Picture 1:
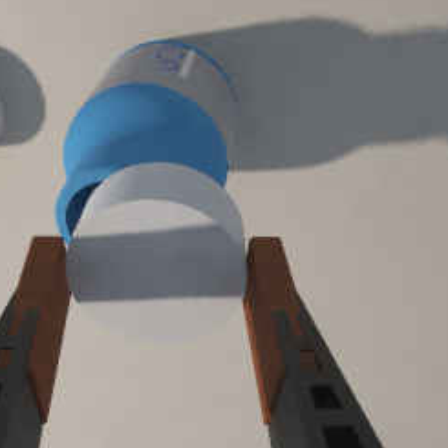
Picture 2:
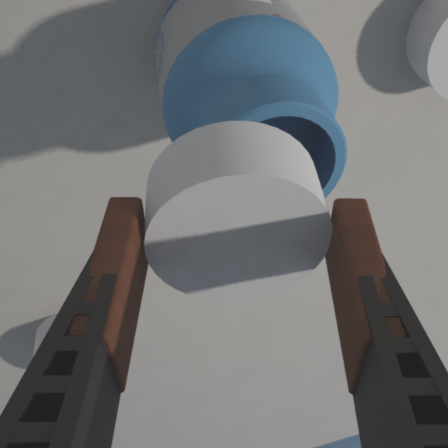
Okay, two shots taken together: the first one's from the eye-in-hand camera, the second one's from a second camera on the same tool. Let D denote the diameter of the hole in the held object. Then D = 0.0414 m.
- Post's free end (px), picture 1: (119, 229)
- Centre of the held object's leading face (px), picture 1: (162, 236)
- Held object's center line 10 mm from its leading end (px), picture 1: (158, 257)
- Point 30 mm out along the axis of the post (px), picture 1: (90, 299)
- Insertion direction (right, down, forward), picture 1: [0.19, -0.67, 0.72]
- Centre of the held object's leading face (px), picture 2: (232, 191)
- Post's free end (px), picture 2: (277, 169)
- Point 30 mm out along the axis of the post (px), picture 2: (308, 242)
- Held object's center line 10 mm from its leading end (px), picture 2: (235, 217)
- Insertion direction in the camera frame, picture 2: [-0.18, -0.67, 0.72]
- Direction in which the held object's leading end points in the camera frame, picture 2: [-0.10, -0.73, 0.67]
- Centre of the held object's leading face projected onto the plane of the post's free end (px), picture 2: (229, 182)
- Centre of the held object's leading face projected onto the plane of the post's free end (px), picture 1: (164, 227)
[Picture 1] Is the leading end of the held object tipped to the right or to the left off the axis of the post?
Left
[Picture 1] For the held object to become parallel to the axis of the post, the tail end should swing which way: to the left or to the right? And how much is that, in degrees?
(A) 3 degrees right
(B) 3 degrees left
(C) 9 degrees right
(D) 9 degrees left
B
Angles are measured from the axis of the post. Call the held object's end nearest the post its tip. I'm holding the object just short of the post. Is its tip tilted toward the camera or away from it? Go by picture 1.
Away from the camera.
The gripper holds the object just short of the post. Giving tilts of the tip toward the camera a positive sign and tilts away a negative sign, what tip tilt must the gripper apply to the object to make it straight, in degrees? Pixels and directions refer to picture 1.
+6°
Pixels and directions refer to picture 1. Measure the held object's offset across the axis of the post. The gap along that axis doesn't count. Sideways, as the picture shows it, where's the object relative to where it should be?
Too far right
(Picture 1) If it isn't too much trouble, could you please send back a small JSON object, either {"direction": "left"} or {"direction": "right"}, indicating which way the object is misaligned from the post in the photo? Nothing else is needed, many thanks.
{"direction": "right"}
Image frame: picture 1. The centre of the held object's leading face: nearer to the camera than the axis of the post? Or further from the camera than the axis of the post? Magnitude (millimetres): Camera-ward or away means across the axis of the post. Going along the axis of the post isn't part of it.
6.2 mm nearer
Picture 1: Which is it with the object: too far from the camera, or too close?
Too close to the camera, 6.2 mm.
